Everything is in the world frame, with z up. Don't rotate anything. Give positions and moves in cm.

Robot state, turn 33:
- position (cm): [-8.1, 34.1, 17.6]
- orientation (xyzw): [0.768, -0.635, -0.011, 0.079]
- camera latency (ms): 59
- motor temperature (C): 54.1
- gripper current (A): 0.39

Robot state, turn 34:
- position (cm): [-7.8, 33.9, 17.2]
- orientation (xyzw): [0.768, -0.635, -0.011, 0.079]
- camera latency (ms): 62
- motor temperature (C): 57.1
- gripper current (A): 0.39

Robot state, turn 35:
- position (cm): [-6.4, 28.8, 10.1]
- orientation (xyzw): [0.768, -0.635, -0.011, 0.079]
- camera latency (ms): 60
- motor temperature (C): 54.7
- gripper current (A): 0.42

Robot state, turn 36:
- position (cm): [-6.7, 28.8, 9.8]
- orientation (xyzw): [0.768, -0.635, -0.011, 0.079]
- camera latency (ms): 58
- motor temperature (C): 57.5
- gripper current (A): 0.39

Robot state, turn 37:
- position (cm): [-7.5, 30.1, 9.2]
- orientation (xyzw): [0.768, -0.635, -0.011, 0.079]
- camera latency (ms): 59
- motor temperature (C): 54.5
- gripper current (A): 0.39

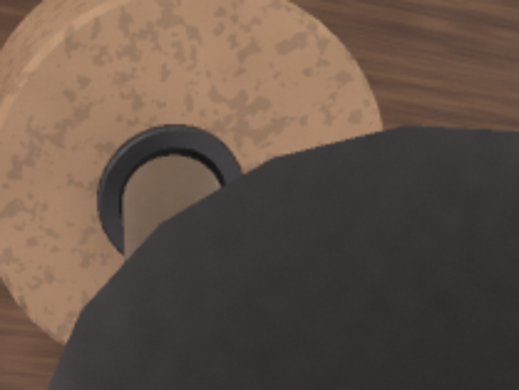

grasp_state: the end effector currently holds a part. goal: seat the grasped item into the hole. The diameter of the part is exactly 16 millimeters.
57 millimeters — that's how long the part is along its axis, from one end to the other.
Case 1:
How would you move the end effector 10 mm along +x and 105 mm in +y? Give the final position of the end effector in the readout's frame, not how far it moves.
[-6.5, 40.6, 9.2]
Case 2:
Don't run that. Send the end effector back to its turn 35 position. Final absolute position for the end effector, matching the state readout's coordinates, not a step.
[-6.4, 28.8, 10.1]
